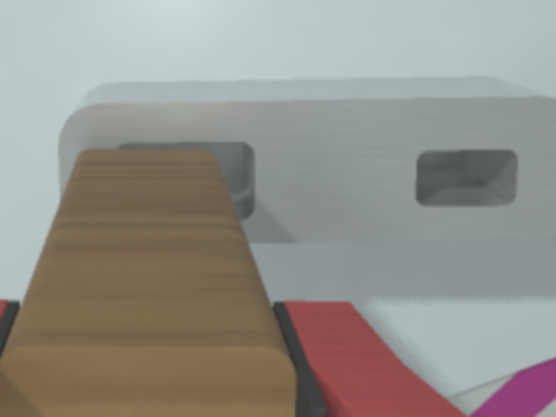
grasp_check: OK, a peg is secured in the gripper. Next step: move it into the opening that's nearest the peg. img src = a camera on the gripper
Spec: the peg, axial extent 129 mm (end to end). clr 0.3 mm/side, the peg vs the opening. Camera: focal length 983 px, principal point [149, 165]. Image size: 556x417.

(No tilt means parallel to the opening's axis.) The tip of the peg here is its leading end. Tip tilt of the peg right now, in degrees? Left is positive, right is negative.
+2°
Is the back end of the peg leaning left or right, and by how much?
Right, 2°
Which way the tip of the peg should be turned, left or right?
It should be turned to the right.
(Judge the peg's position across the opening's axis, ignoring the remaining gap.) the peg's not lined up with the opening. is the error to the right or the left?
to the left
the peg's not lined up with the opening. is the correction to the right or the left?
to the right
